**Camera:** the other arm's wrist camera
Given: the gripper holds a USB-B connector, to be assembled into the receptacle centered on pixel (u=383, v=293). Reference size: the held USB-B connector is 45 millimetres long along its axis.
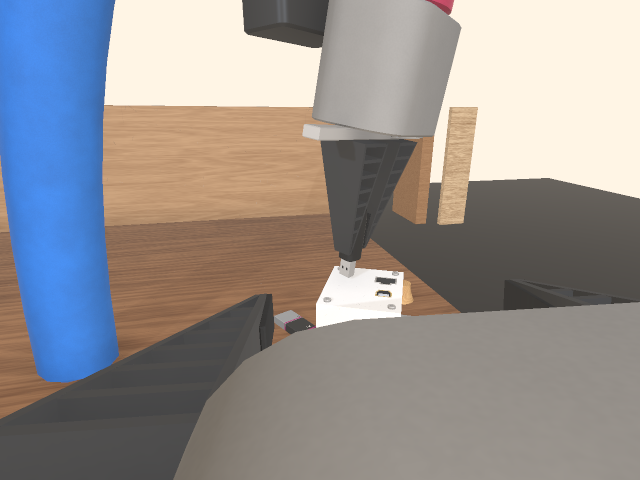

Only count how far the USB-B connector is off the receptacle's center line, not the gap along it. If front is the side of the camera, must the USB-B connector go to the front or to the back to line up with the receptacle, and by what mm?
To the front, 20.6 mm.

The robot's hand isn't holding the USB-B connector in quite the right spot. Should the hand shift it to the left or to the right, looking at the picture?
It should shift it to the right.

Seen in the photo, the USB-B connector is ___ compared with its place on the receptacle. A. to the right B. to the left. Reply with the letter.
B

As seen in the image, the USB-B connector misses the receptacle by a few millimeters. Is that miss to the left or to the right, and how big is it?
To the left, 23.7 mm

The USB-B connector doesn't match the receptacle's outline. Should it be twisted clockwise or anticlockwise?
anticlockwise

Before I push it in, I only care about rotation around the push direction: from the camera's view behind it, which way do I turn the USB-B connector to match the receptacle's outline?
Counterclockwise

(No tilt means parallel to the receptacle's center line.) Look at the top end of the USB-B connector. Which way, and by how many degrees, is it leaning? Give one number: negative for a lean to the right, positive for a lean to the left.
-6°

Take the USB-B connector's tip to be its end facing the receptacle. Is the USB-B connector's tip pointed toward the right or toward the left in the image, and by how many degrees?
Toward the left, 6°
